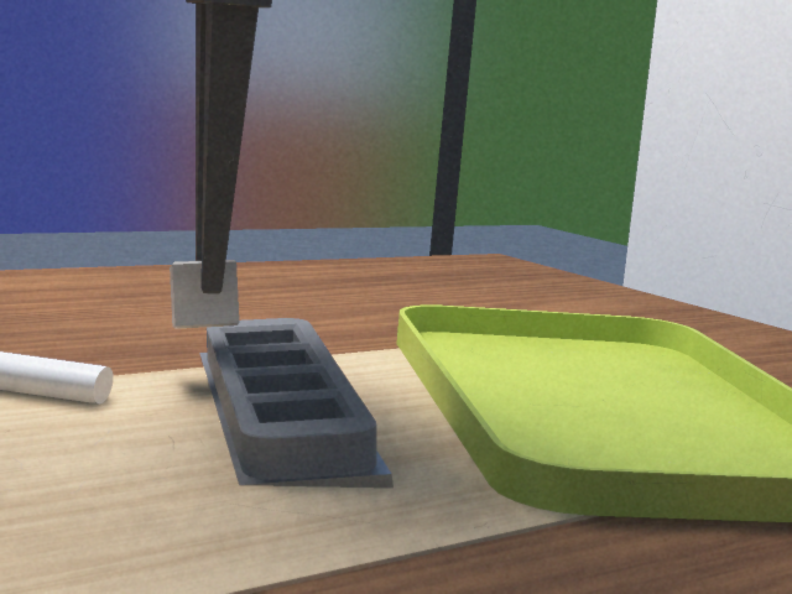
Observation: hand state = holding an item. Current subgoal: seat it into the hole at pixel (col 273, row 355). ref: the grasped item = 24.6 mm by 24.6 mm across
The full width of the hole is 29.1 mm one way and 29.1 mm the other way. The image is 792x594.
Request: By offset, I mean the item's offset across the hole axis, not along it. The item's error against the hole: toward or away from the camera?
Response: Away
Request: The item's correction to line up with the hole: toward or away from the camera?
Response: Toward
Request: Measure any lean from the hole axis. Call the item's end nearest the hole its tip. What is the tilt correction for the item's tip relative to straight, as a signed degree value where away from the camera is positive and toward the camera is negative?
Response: +13°
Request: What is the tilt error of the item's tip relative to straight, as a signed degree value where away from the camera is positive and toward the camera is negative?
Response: -13°
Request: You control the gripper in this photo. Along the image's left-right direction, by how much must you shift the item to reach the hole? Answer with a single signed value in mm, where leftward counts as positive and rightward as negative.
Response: -26 mm
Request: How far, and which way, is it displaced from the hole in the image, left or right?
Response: 26 mm left
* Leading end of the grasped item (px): (205, 327)
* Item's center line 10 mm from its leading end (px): (204, 301)
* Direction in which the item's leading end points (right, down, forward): [0.05, 1.00, -0.02]
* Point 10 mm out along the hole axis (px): (272, 330)
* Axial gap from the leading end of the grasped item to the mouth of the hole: 1.0 cm
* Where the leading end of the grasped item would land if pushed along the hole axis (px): (206, 350)
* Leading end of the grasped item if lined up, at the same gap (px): (272, 331)
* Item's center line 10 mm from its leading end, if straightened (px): (204, 302)
